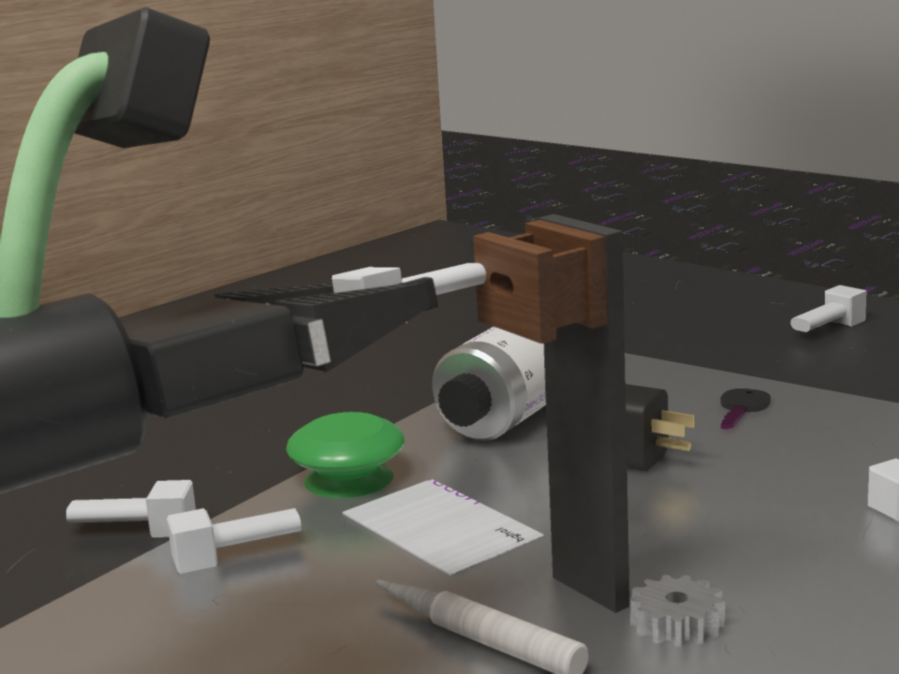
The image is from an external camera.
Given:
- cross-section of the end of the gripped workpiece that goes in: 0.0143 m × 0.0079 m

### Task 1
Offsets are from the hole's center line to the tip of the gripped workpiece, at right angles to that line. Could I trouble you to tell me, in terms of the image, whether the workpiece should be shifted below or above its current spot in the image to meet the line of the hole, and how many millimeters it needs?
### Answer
Below, 6.5 mm
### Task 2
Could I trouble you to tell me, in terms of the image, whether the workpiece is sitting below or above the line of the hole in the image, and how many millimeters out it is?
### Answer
Above, 6.5 mm
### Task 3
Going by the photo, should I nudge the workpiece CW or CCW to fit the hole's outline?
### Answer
Nudge it 10° CW.
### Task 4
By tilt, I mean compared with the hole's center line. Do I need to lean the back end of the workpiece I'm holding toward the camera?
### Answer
No.
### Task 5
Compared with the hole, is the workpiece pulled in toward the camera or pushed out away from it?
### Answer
Pushed out
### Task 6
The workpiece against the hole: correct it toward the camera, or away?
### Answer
toward the camera
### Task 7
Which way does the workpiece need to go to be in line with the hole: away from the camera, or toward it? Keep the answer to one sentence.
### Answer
It needs to go toward the camera.
